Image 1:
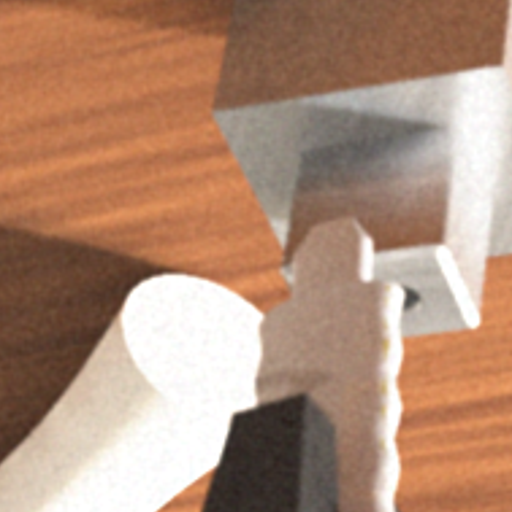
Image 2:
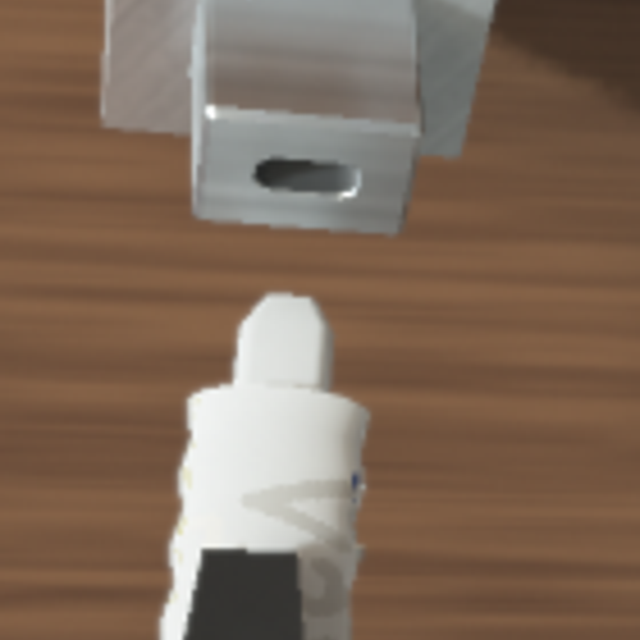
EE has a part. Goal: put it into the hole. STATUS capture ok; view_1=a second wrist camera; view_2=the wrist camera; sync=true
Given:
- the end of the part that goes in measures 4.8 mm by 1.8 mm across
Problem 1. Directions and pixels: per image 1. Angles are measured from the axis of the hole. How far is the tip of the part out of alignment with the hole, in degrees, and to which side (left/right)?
4 degrees, left
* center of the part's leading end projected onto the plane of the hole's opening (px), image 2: (289, 288)
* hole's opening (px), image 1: (379, 302)
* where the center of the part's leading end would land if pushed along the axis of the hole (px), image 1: (335, 214)
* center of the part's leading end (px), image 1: (333, 226)
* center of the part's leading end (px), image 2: (290, 302)
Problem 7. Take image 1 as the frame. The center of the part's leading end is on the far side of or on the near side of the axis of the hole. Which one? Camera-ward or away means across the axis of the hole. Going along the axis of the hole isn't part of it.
near side
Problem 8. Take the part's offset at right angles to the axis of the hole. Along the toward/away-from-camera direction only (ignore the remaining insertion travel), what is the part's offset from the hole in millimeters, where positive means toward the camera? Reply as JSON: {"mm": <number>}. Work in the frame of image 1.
{"mm": 7.1}
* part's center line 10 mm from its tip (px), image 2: (274, 458)
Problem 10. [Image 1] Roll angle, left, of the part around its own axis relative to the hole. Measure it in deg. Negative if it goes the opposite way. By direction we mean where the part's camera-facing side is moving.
7
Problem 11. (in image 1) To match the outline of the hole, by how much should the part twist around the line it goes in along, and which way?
Clockwise, 7°.
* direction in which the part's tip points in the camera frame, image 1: [-0.04, -0.79, 0.62]
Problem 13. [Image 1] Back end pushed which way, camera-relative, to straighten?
Away from the camera.
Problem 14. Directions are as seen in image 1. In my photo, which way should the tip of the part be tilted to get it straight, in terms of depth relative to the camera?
Toward the camera
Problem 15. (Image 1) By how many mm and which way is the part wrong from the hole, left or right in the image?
3.4 mm left
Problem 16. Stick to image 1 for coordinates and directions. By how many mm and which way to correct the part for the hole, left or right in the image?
3.4 mm right
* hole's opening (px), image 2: (307, 178)
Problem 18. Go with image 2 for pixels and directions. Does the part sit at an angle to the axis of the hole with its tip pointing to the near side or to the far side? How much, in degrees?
near side, 1°
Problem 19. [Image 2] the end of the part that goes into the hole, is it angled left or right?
right
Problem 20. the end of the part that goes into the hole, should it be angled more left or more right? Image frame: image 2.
left
